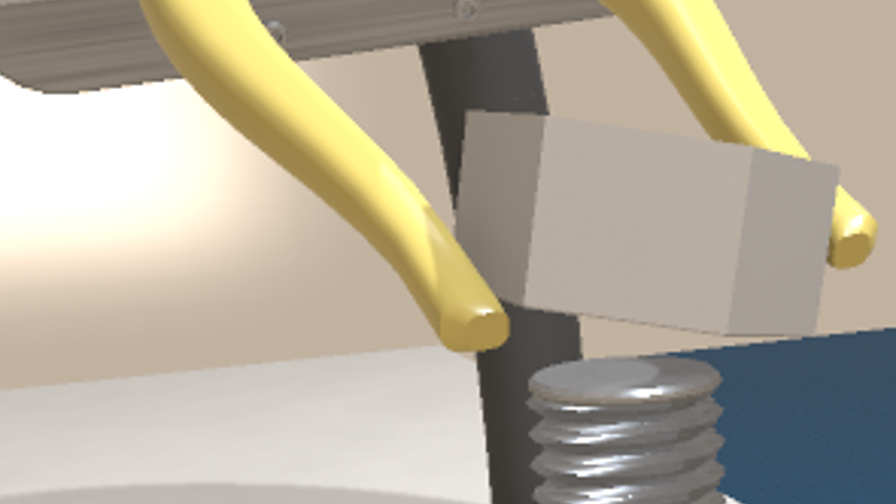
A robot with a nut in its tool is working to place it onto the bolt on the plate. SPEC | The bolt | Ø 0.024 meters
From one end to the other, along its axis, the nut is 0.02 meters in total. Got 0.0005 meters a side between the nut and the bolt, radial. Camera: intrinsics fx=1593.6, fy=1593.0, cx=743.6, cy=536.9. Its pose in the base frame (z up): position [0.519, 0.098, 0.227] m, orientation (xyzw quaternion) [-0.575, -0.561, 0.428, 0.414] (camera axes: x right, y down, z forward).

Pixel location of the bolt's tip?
(624, 372)
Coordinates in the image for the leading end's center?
(632, 311)
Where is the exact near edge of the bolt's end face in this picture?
(624, 390)
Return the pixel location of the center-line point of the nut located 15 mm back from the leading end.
(649, 185)
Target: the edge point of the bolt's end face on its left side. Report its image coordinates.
(533, 376)
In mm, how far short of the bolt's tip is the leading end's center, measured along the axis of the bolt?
7 mm
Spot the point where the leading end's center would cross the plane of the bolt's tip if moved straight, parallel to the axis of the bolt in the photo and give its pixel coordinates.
(635, 369)
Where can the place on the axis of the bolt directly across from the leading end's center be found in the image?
(621, 314)
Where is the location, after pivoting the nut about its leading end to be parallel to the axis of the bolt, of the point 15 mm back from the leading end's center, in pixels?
(626, 184)
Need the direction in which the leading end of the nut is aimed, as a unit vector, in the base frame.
[0.09, -0.17, -0.98]
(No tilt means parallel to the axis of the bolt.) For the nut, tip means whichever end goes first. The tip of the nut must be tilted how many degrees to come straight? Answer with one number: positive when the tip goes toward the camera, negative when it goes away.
-4.7°
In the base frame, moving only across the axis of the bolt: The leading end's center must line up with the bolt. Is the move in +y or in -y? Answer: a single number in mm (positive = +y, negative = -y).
-1
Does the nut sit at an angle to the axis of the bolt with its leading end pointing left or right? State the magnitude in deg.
10.2° left
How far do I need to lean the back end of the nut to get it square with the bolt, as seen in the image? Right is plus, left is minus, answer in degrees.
-10.2°
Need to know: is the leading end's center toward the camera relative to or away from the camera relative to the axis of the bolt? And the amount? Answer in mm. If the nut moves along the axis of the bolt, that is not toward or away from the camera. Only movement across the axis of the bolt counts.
2 mm away
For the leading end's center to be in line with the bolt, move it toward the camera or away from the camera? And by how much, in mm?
2 mm toward
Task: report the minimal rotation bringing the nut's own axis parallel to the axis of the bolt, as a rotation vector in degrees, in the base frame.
[10, 5, 0]
